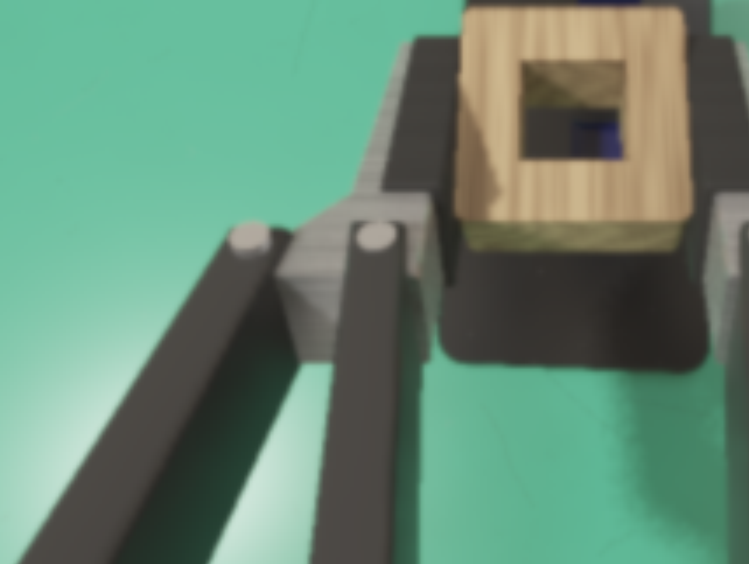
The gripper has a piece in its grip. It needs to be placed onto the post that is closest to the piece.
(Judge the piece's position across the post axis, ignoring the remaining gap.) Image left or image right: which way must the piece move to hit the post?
Image right

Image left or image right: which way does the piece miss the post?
Image left

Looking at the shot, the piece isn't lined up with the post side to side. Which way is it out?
Left

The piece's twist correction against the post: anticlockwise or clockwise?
The twist correction is clockwise.

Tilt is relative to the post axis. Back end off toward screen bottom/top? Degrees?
Toward screen top, 5°
